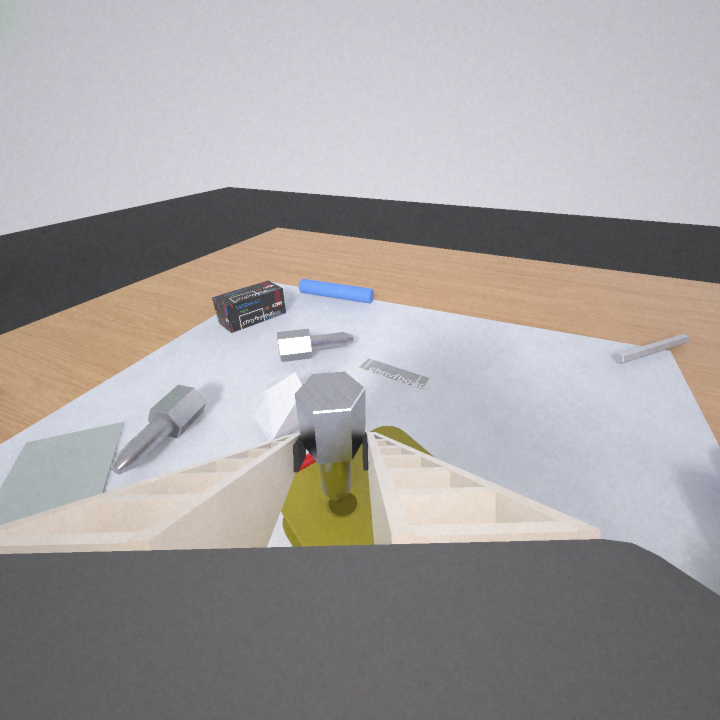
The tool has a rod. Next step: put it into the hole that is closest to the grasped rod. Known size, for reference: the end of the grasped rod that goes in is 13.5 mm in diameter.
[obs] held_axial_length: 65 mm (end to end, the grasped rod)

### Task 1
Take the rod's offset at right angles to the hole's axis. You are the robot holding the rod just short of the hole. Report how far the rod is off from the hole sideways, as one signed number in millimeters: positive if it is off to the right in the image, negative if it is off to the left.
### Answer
-2.4 mm

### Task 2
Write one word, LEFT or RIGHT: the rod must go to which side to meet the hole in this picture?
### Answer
RIGHT

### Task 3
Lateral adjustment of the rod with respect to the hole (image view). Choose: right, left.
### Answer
Right

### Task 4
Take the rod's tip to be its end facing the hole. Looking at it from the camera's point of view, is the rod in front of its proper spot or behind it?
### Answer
behind

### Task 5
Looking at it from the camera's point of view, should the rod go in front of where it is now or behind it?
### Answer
front

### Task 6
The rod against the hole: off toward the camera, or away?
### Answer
away
